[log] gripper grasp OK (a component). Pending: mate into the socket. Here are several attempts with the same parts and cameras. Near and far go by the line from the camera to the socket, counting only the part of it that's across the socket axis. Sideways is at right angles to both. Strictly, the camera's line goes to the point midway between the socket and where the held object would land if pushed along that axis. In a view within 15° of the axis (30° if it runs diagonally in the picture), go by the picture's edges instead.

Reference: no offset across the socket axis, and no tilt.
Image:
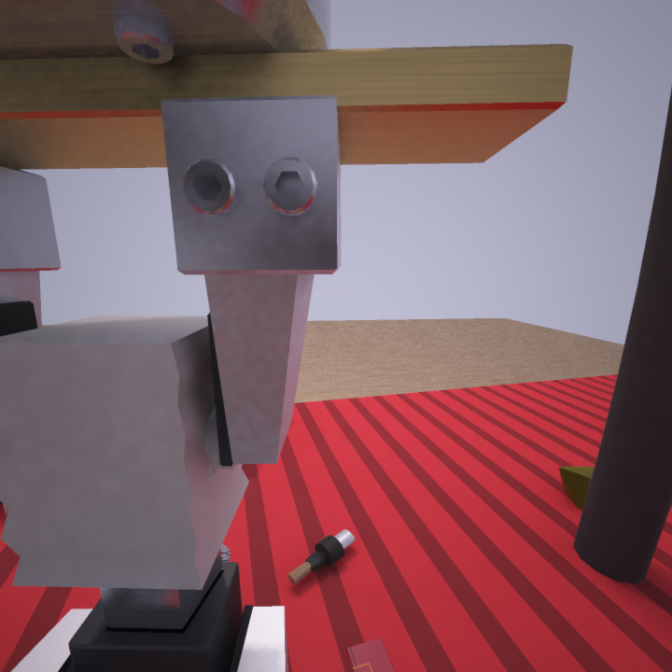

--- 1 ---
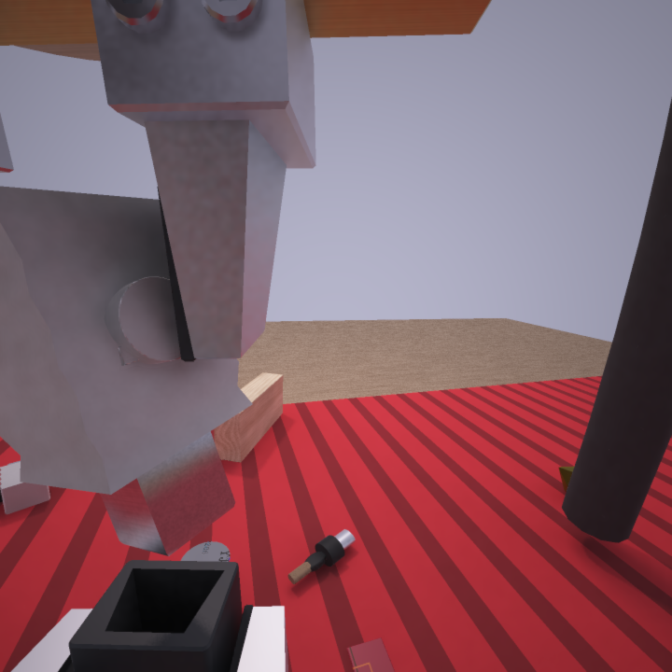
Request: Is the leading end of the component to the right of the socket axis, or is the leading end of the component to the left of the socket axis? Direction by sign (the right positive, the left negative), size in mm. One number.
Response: 3.5
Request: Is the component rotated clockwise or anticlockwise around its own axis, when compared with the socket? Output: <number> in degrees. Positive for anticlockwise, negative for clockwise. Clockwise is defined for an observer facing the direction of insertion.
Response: -27
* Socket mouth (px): (162, 597)
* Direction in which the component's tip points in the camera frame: [0.27, 0.95, 0.14]

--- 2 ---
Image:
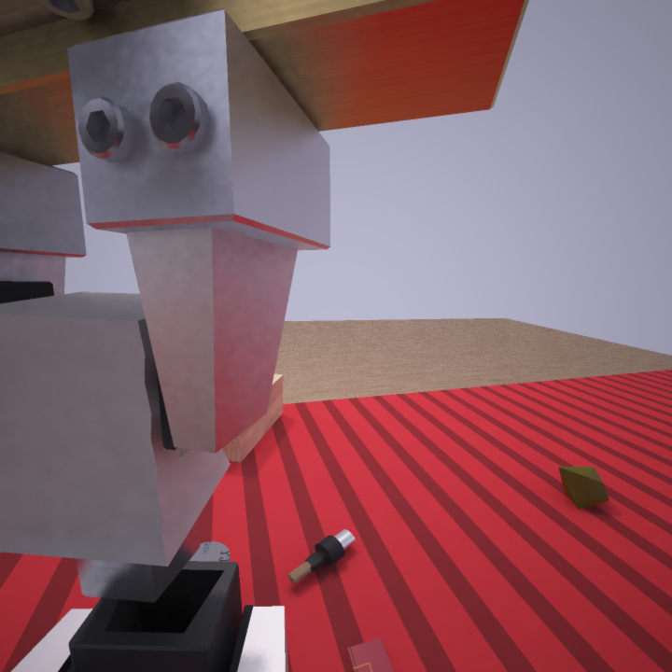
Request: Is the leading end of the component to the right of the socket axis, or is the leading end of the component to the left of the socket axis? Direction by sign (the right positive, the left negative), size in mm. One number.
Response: -3.1
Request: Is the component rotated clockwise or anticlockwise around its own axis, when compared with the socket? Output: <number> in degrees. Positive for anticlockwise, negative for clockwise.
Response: -2
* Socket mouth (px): (162, 597)
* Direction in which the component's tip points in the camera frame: [-0.03, 0.97, 0.24]

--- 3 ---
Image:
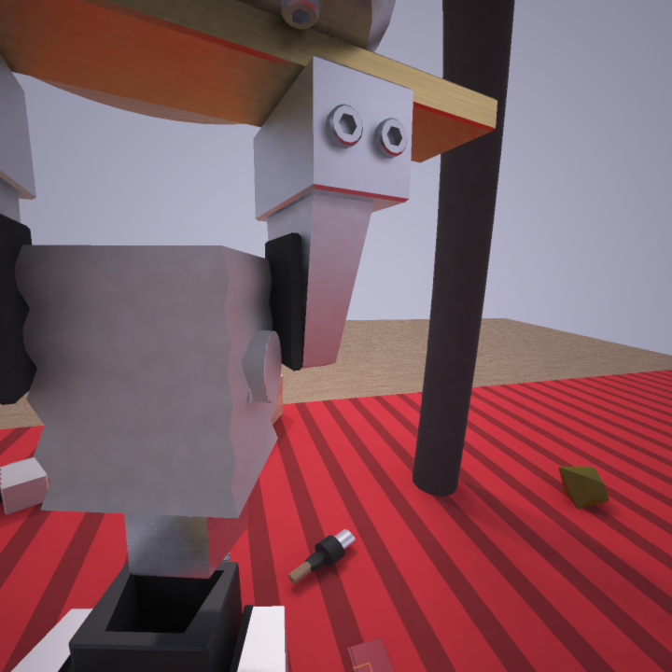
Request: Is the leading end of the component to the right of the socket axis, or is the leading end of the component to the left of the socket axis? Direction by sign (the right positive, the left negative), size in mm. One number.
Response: 4.9
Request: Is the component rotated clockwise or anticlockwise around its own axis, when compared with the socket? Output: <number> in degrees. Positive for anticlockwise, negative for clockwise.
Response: -1
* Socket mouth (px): (162, 597)
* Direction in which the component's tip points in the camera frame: [-0.01, 0.99, 0.15]

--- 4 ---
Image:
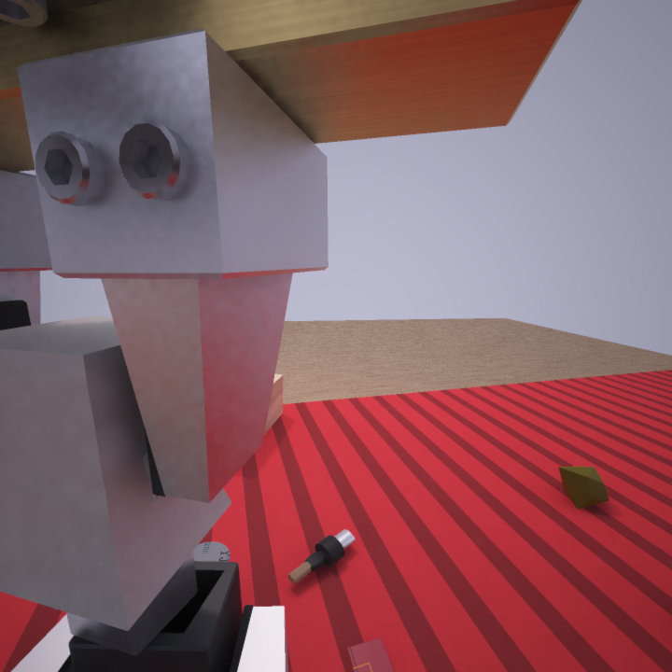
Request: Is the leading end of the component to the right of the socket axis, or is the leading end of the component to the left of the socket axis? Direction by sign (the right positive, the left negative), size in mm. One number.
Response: -5.1
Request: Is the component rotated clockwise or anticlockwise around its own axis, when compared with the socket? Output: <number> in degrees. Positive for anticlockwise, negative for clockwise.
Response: -13
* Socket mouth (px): (162, 597)
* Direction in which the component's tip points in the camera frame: [0.01, 0.98, 0.21]

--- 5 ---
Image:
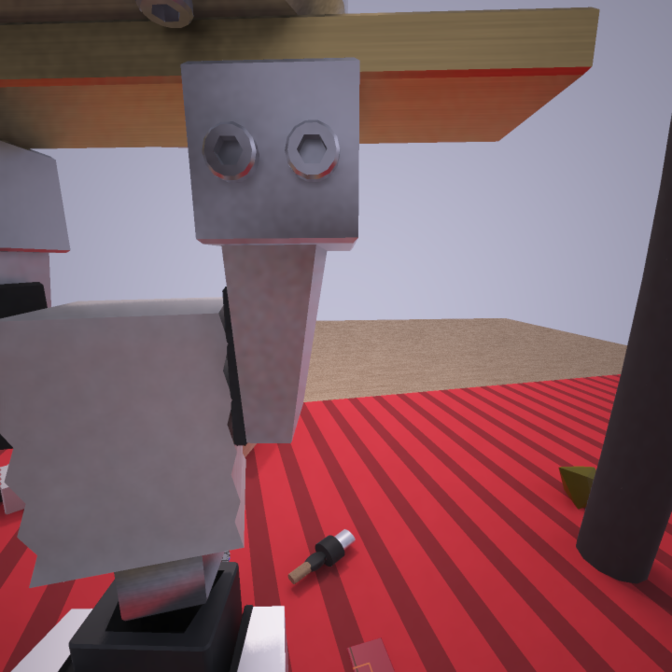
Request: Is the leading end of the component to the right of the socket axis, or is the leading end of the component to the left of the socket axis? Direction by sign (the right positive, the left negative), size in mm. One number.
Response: 2.0
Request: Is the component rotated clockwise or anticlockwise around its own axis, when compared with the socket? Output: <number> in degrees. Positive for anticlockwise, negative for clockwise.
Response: 15
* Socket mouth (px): (162, 597)
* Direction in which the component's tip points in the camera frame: [0.01, 0.98, 0.21]

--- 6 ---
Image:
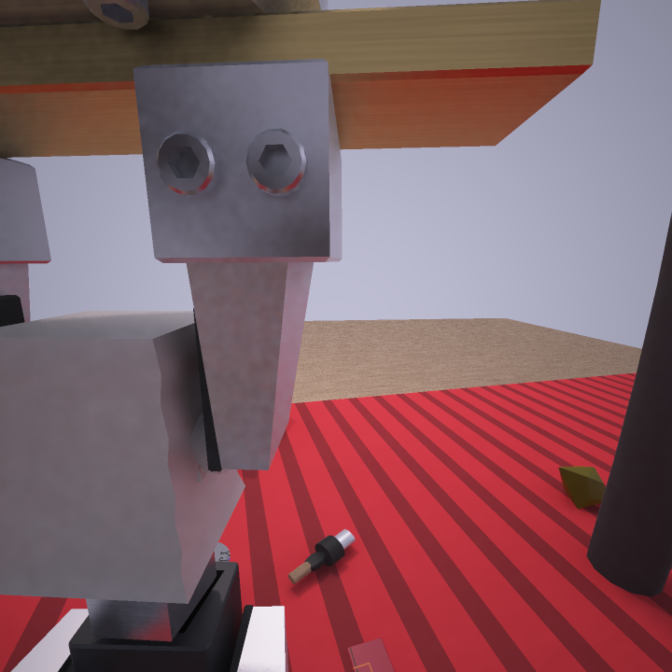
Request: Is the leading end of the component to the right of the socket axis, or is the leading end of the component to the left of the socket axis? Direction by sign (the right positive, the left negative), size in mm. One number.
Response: -1.7
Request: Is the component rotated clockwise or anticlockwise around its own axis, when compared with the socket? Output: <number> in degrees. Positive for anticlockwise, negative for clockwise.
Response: -2
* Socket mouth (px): (162, 597)
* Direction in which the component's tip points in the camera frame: [0.01, 0.98, 0.21]

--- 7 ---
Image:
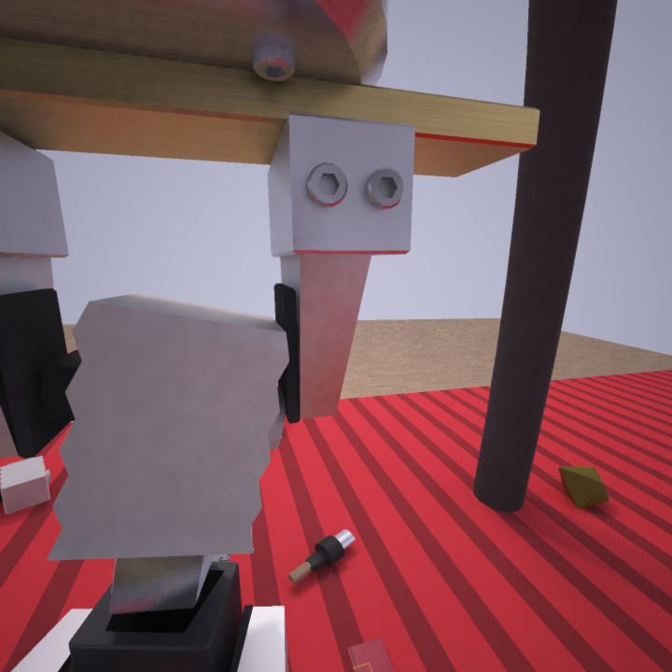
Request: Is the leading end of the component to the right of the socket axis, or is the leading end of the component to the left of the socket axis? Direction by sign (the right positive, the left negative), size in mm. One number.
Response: -0.1
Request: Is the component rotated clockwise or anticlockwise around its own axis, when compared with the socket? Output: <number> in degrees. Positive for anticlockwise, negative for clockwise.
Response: 17
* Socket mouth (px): (162, 597)
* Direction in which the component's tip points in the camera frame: [-0.20, 0.97, 0.11]
